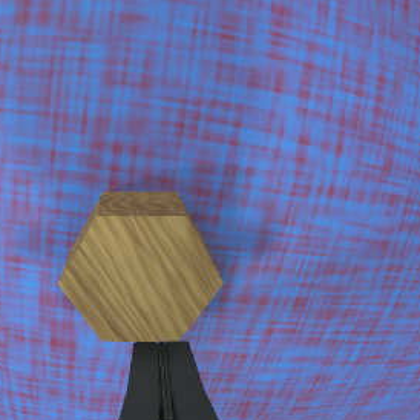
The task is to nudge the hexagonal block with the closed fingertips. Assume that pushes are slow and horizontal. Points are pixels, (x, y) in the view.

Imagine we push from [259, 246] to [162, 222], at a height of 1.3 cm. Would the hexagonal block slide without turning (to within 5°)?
No.
